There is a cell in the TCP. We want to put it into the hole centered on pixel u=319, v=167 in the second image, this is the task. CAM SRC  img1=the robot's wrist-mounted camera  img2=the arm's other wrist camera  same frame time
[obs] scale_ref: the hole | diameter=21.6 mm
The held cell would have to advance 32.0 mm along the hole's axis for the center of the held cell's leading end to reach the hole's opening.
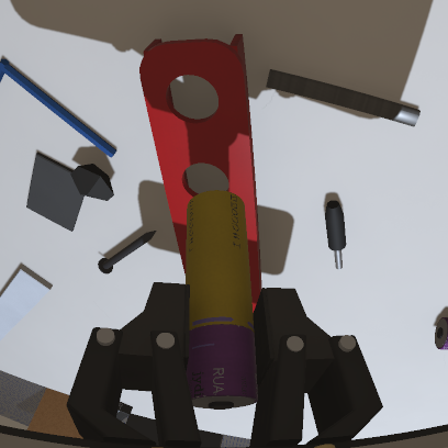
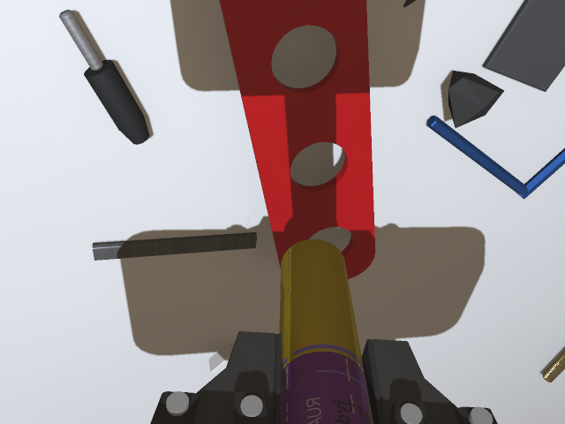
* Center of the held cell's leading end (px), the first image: [215, 207]
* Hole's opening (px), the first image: [205, 182]
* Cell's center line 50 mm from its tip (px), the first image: [219, 339]
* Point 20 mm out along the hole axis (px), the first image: [194, 212]
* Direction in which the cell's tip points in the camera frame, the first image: [0.00, -0.76, 0.65]
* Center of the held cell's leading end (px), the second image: [312, 265]
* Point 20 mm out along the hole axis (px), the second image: [336, 202]
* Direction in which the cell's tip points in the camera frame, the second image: [0.00, -0.47, 0.88]
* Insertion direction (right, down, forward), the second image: [-0.23, -0.62, 0.75]
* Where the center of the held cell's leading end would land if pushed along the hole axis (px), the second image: [289, 205]
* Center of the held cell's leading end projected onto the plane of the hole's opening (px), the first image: [230, 158]

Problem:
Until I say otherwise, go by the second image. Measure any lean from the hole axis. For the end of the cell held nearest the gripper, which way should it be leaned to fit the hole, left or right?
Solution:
right

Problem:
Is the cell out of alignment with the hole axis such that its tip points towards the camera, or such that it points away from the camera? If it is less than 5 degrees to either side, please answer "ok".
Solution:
Away

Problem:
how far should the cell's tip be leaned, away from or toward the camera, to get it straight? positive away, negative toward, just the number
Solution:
-15.5°

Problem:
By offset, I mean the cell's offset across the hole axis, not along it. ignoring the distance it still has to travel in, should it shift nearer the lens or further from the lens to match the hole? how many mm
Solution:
nearer the lens, 10.8 mm

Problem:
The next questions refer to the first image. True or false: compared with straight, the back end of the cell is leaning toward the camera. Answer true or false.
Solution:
false
